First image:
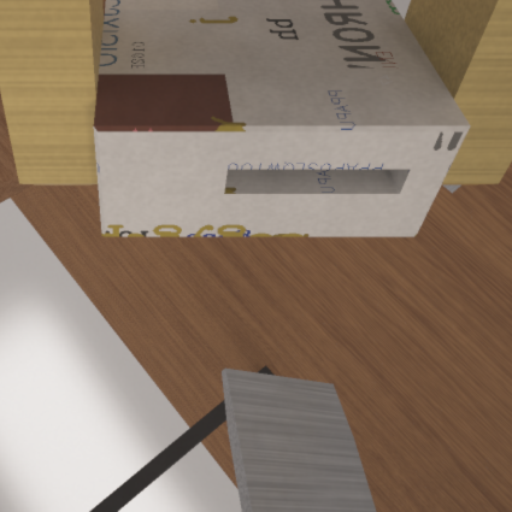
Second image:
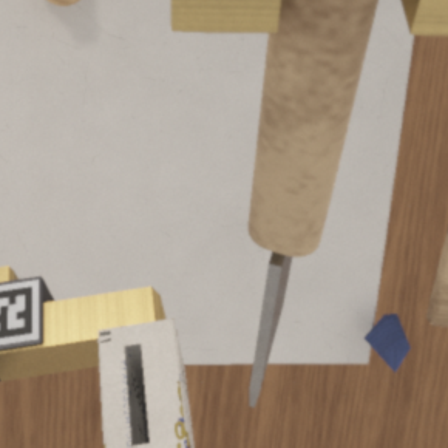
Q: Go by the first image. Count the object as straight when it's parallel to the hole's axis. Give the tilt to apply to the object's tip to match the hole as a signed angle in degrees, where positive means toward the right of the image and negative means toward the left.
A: +3°

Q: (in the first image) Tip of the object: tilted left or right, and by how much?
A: Left by 3°

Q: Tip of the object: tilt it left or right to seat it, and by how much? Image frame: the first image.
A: Right by 3°

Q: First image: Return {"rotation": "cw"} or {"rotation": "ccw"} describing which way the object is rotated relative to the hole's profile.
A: {"rotation": "cw"}

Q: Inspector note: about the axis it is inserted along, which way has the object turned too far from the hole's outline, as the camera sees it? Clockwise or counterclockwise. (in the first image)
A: clockwise

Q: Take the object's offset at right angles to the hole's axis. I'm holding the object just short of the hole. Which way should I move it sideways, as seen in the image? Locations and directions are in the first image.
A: Right.

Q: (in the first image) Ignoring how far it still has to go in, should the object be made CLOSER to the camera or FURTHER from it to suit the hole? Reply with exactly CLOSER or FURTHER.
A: CLOSER

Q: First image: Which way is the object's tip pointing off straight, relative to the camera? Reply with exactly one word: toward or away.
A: toward
